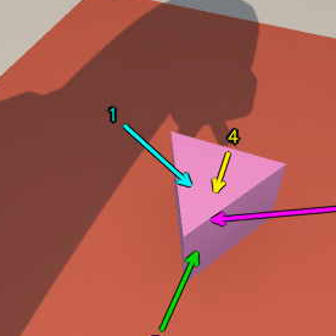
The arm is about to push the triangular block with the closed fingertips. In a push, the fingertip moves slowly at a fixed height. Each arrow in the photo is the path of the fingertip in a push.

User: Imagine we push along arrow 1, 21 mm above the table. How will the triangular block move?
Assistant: It slides, and turns clockwise by about 15° (seen from above).
